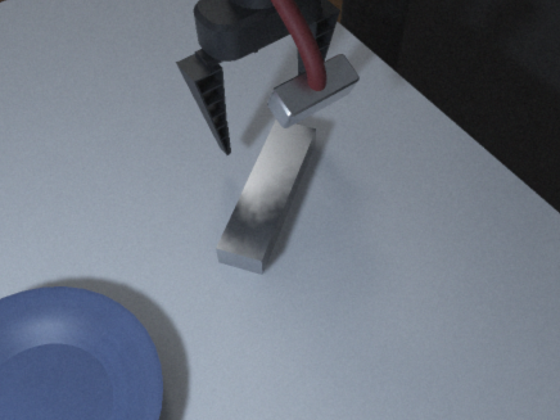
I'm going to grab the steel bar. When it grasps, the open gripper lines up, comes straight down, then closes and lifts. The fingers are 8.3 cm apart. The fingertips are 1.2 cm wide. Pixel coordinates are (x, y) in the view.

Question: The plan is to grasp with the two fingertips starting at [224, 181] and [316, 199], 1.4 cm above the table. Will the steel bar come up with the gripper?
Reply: Yes
